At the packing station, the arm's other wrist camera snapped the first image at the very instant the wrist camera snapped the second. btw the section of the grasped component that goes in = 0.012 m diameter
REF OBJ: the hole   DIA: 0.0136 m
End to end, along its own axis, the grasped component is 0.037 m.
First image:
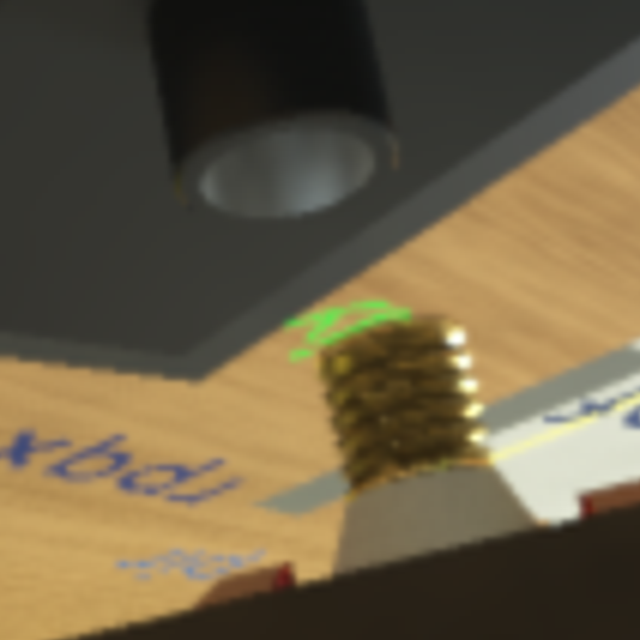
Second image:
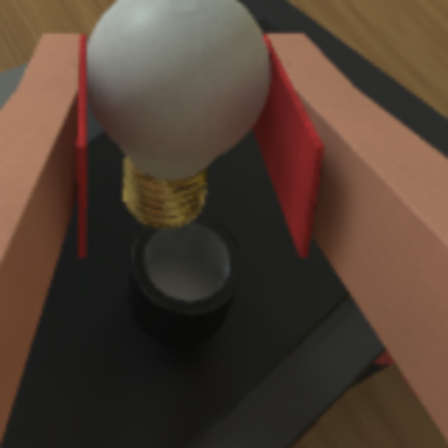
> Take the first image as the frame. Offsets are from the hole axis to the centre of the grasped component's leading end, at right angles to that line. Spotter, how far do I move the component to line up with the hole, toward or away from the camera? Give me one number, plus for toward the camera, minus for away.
+2.9 mm
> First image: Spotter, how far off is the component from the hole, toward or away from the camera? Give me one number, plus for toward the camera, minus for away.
-2.9 mm
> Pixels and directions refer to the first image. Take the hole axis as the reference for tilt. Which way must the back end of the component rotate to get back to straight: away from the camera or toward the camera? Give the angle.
Toward the camera, 7°
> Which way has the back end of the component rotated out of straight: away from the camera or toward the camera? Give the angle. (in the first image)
Away from the camera, 7°
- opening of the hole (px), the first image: [289, 175]
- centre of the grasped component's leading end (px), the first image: [387, 341]
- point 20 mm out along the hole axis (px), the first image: [337, 411]
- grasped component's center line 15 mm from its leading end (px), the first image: [431, 528]
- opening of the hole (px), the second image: [186, 259]
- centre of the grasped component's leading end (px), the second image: [163, 197]
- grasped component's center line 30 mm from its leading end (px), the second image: [178, 48]
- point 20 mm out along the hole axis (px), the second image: [200, 197]
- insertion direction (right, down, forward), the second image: [0.00, 0.59, 0.81]
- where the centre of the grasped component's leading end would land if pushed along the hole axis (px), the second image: [157, 240]
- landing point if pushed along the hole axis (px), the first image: [352, 180]
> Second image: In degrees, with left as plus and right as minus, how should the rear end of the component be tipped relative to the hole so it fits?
-2°
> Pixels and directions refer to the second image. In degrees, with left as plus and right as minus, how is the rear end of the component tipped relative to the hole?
+2°
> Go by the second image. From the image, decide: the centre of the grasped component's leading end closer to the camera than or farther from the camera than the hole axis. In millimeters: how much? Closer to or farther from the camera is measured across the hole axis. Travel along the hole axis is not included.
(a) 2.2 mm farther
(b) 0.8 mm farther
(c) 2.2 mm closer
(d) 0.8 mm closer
a
